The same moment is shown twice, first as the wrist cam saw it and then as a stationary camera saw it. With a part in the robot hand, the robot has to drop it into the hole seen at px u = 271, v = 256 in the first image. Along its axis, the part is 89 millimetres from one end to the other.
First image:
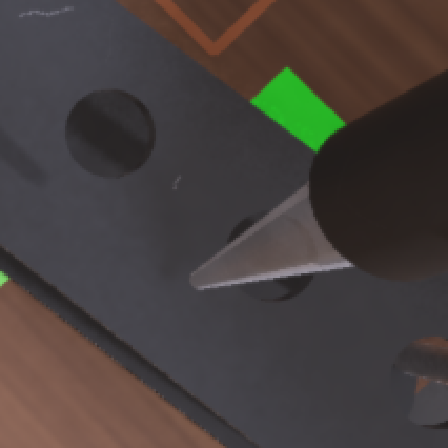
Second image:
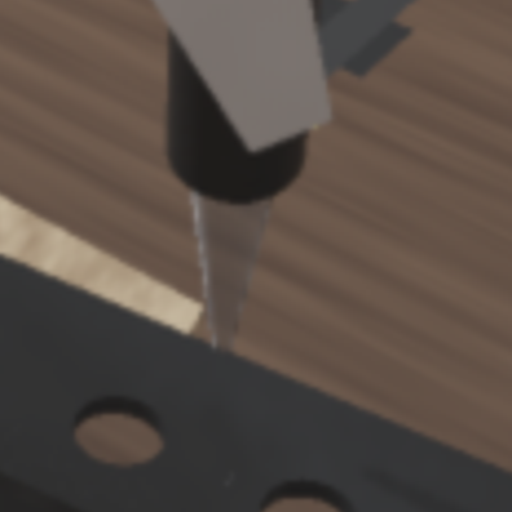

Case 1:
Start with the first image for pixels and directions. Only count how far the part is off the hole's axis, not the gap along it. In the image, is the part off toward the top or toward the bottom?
Bottom

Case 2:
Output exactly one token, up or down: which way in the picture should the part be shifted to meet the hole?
up

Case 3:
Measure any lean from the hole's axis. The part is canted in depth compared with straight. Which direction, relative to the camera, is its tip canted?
Toward the camera

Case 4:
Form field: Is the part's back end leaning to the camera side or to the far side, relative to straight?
The back end leans 5° to the far side.

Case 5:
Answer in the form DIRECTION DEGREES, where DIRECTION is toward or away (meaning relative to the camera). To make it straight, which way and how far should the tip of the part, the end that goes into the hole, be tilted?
away 5

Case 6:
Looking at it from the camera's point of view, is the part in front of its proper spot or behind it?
front

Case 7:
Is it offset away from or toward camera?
Toward

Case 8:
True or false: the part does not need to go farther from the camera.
False

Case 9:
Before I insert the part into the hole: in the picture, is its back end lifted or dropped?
Lifted
